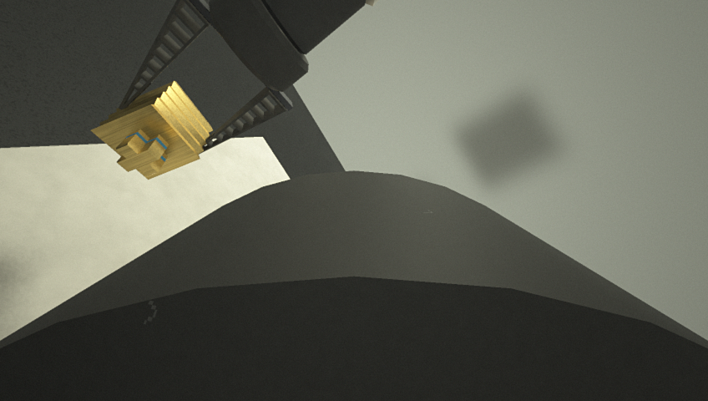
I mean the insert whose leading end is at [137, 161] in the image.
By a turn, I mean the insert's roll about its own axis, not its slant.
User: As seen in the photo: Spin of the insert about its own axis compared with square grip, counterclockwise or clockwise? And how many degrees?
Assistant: Clockwise, 15 deg
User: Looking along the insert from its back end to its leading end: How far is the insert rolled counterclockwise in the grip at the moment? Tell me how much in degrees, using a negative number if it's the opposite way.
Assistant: 15
